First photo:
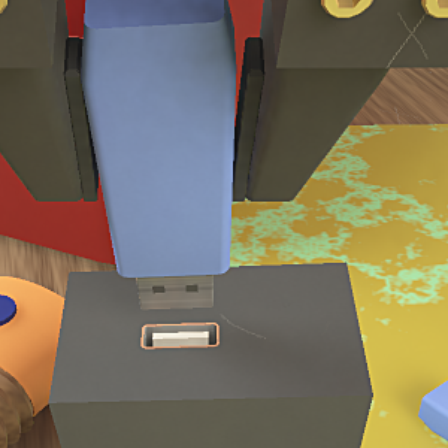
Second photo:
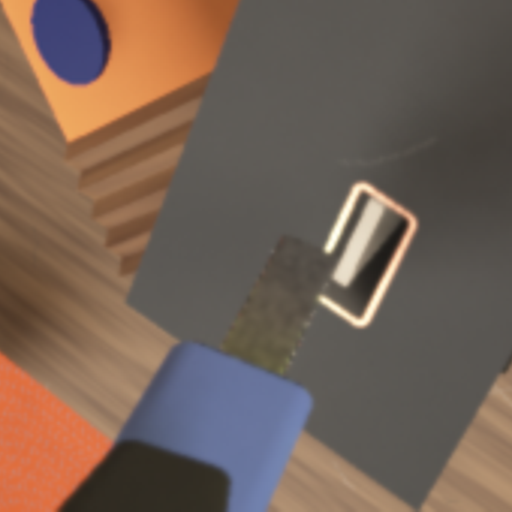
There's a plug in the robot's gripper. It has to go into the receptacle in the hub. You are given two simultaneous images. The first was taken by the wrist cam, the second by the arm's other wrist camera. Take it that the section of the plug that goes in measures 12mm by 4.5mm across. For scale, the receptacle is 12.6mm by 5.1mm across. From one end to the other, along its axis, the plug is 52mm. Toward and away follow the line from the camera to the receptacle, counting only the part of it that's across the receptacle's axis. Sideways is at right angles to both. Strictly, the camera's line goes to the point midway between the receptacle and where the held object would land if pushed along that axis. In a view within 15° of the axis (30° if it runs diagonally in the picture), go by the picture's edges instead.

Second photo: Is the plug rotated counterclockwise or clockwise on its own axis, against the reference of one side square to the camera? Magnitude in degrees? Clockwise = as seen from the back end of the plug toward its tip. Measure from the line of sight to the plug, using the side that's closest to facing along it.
Counterclockwise, 2°
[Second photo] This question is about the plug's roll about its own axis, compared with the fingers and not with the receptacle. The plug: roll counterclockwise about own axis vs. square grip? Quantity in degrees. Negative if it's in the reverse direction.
0
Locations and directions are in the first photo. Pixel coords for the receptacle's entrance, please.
(180, 335)
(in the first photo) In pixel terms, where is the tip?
(176, 298)
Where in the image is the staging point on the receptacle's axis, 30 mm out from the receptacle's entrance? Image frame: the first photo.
(170, 181)
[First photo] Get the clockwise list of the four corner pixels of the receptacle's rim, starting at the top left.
(144, 326), (216, 324), (217, 345), (143, 347)
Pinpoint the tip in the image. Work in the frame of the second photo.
(289, 296)
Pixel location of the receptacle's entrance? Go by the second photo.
(361, 256)
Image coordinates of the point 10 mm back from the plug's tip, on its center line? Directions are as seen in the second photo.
(229, 411)
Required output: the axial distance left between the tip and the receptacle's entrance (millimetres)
6.5 mm
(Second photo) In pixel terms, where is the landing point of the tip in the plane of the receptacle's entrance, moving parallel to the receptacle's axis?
(337, 242)
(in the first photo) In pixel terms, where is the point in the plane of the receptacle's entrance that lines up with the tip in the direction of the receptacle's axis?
(178, 326)
